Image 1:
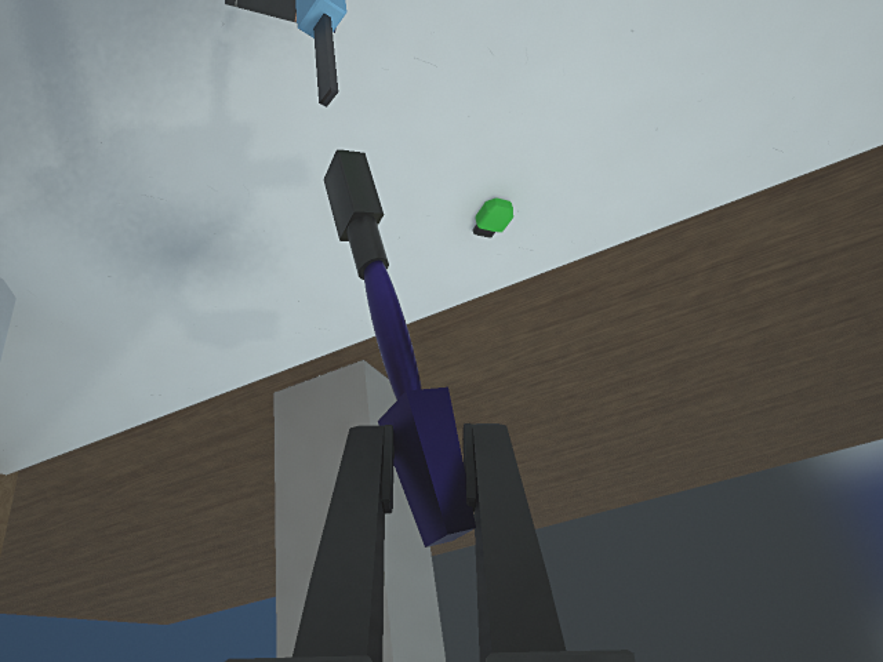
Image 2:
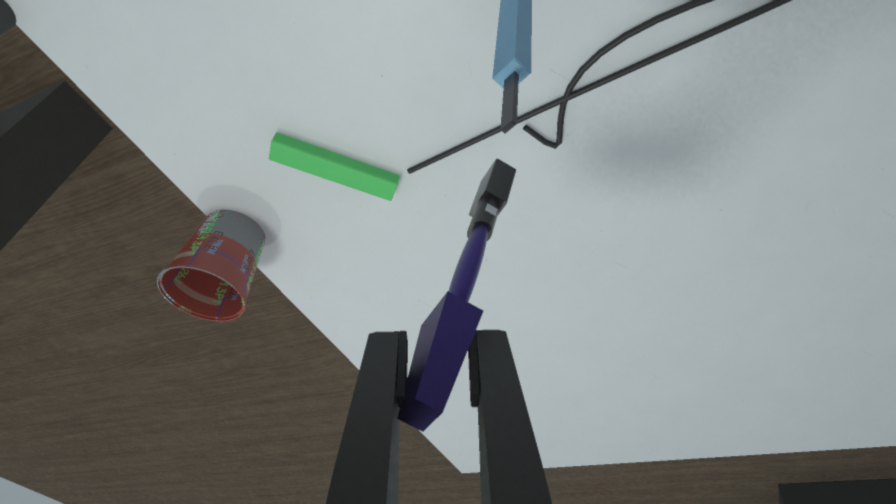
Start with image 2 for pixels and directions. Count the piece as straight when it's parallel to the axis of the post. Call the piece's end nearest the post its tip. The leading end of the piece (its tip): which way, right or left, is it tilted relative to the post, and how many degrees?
Right, 8°
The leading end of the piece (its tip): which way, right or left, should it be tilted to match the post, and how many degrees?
Left, 8°
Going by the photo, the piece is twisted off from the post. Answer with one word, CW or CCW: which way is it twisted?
CCW
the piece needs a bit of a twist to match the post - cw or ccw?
cw
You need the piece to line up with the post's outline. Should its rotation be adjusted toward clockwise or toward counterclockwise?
It should be adjusted toward clockwise.
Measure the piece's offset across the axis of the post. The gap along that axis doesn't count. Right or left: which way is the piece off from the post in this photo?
It's off to the left.
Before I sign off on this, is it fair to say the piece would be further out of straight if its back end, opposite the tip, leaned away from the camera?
No
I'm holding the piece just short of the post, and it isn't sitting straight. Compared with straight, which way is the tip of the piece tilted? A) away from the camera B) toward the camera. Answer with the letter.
A
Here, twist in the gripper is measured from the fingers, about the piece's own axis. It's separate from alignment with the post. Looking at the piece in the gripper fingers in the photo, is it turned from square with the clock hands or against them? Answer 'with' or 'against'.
with
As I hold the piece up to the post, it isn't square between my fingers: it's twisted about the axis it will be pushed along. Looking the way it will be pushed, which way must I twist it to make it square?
Counterclockwise
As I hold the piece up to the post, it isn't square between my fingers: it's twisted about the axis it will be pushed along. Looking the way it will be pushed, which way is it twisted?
Clockwise
